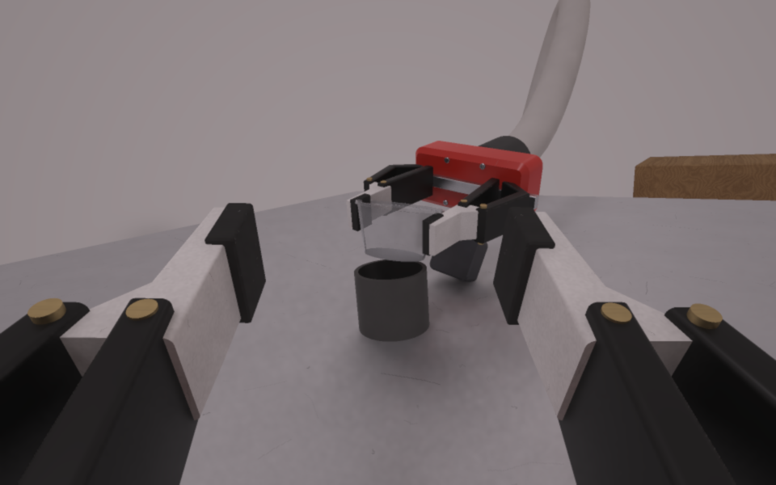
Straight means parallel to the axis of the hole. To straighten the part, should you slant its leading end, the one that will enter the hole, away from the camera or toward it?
away
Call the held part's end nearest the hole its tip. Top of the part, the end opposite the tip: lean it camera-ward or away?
Camera-ward
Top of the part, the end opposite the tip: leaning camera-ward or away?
Away
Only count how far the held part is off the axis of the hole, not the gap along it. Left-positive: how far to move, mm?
3.5 mm
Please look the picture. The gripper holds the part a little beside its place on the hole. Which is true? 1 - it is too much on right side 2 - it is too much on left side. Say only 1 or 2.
1
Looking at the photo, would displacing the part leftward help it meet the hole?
Yes
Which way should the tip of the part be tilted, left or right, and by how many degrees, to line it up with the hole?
Right, 10 degrees
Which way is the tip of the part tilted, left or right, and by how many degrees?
Left, 10 degrees
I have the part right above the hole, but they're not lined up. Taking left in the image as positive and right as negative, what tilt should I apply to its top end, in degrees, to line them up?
10°
